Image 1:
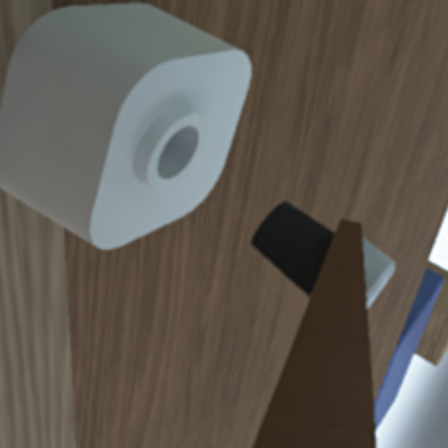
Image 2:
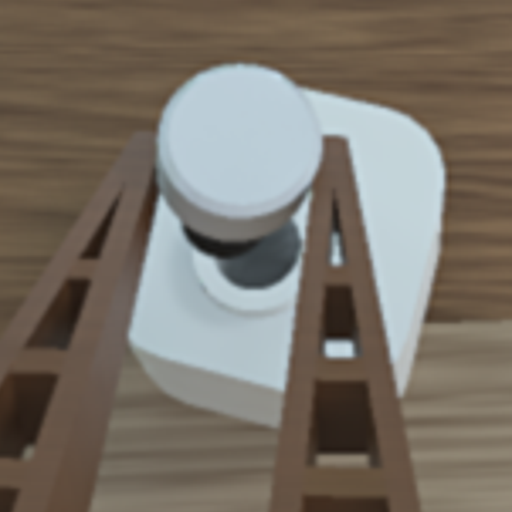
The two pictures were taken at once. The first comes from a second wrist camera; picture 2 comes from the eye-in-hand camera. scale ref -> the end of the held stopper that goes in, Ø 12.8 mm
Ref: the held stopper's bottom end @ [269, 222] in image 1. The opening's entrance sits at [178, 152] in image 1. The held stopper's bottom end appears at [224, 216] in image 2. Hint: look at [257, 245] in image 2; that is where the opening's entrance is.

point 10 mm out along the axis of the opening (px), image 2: [250, 221]

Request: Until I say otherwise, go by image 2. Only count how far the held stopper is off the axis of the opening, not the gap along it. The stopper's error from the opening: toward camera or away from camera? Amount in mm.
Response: Toward camera, 5 mm.

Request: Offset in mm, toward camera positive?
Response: 5 mm
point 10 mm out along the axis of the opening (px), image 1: [215, 173]
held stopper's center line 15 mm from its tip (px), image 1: [327, 267]

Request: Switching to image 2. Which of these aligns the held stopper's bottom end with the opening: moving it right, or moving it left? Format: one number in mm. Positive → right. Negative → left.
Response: 3

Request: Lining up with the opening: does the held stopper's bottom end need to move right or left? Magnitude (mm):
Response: 3 mm right
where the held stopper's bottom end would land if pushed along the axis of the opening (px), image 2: [246, 286]

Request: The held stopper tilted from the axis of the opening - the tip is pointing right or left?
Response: left

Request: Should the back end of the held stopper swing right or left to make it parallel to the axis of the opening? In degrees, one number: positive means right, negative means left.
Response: -10
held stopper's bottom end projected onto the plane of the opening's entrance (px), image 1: [159, 161]
